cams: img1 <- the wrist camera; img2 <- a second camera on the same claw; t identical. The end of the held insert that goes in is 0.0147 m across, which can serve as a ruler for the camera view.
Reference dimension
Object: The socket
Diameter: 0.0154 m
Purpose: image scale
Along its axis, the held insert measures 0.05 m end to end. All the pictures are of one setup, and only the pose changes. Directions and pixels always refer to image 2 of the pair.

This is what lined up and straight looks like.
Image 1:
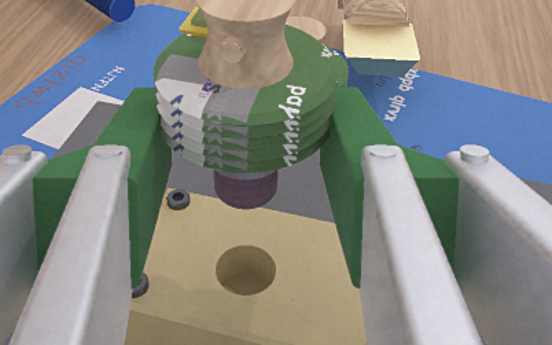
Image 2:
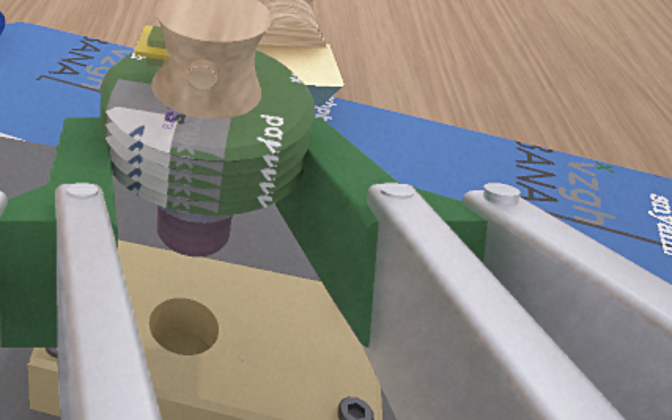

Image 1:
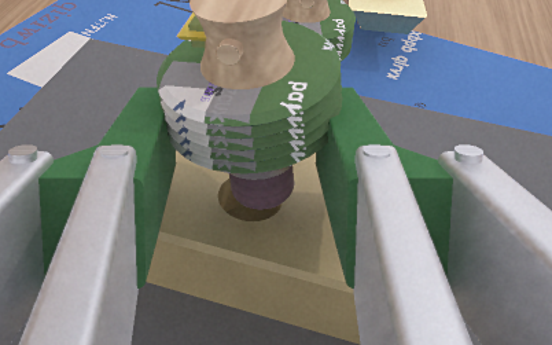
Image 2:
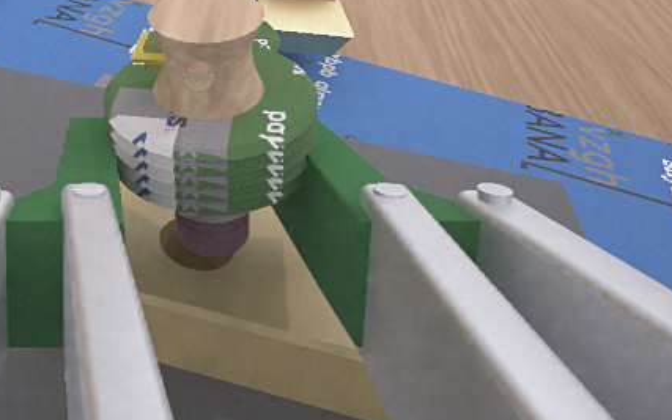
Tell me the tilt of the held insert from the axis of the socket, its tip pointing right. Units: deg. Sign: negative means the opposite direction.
9.1
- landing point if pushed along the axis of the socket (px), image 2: (210, 242)

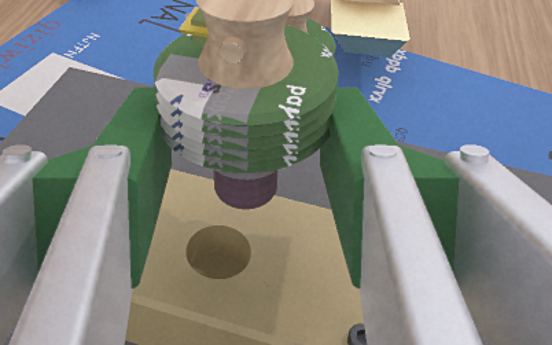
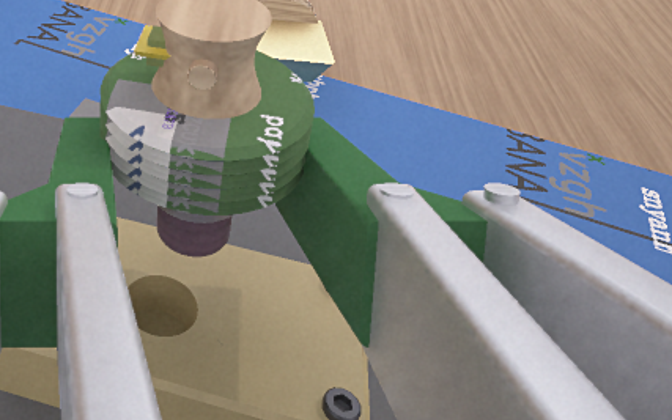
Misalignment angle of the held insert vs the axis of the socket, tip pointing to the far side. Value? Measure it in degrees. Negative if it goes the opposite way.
-1.0
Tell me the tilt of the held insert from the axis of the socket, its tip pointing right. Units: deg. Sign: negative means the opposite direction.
3.4
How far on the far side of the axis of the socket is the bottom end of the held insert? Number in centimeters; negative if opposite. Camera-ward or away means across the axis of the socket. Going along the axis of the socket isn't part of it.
0.76
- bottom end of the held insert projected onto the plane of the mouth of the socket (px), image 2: (183, 280)
